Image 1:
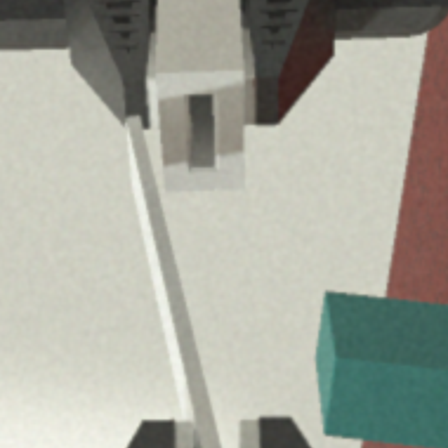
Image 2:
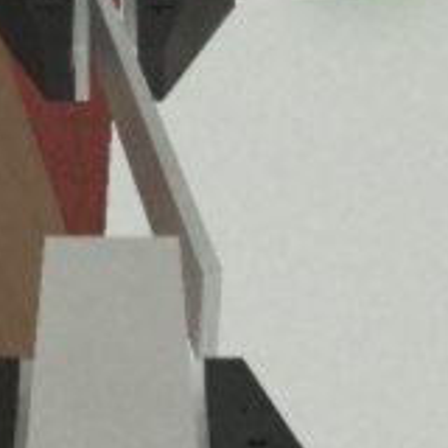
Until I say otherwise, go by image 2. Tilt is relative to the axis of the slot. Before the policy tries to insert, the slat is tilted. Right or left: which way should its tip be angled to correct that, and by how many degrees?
Left, 10 degrees
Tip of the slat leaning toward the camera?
No
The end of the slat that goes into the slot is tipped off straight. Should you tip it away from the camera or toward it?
toward
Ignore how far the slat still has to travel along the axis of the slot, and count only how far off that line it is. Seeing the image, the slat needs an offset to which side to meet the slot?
The left
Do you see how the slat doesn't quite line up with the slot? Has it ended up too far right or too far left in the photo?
It's ended up too far right.
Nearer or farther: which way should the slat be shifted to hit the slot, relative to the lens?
Nearer
